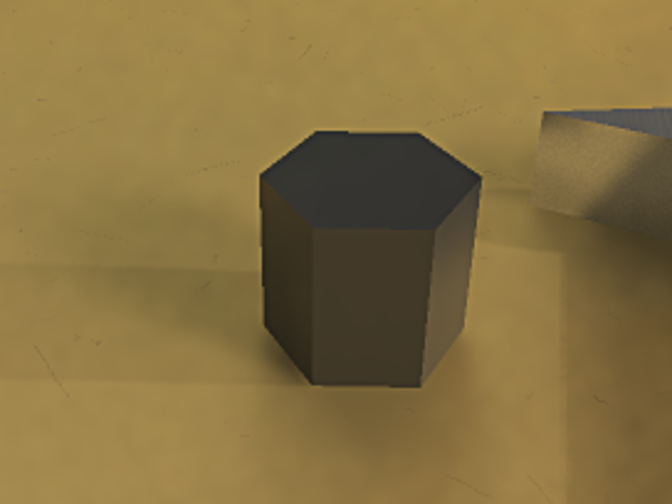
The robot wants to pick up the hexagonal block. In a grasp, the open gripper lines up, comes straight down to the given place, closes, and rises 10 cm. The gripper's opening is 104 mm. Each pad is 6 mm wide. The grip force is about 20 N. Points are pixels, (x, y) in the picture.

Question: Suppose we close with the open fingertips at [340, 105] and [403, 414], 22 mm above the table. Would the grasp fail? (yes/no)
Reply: no
